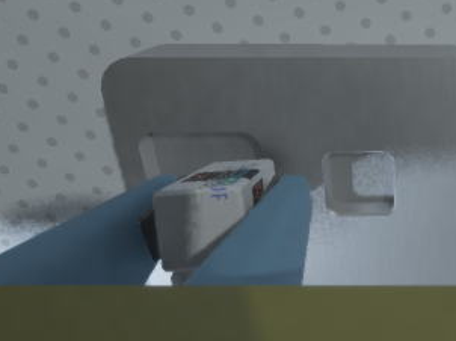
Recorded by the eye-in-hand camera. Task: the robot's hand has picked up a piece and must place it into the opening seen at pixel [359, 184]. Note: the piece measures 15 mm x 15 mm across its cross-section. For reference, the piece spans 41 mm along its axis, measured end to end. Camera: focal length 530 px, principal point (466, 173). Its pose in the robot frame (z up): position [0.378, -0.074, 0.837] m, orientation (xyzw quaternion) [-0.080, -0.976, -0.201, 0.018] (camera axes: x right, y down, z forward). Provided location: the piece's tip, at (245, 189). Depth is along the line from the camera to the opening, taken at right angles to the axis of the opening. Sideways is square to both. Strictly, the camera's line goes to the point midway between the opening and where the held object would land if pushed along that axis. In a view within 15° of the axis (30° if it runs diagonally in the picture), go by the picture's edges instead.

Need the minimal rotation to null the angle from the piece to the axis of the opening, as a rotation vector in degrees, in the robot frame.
[-12, 10, 0]
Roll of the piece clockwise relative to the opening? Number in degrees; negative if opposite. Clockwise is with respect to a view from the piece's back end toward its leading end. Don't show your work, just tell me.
-1
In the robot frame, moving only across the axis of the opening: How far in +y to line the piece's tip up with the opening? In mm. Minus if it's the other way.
+6.9
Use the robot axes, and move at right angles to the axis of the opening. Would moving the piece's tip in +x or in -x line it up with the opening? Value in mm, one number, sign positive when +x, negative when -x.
-27.0
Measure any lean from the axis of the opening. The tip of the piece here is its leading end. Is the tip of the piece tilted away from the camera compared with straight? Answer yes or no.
yes
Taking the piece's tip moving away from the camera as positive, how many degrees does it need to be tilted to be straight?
-16°
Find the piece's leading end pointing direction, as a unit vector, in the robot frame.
[0.18, 0.22, -0.96]
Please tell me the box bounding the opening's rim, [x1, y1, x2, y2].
[323, 153, 394, 214]
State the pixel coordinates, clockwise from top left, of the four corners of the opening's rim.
(323, 154), (391, 153), (394, 213), (329, 214)
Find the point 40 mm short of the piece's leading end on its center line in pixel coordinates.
(202, 228)
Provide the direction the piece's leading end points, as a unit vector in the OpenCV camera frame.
[-0.21, -0.15, 0.97]
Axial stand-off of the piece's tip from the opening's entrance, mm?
7.4 mm
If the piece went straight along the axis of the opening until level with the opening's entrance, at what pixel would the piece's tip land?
(254, 177)
